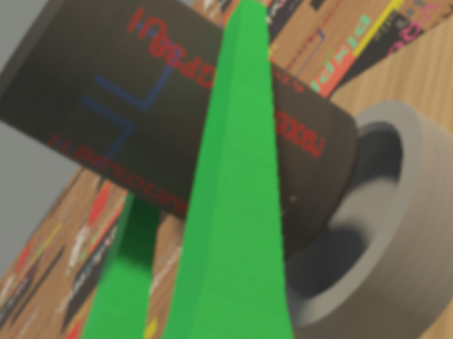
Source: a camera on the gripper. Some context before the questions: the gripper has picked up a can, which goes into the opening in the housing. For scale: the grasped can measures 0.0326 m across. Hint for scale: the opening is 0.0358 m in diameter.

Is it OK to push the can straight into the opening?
Yes. It's lined up and straight, so slide it straight in.

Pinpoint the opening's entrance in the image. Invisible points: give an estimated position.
(336, 206)

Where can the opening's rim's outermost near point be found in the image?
(375, 230)

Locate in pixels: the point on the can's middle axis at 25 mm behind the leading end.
(199, 123)

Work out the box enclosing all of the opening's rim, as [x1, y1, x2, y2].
[281, 126, 398, 294]

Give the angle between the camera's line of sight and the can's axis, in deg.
67

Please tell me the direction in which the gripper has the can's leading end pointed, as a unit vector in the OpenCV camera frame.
[0.79, 0.53, 0.32]

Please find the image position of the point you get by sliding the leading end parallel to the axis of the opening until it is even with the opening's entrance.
(336, 206)
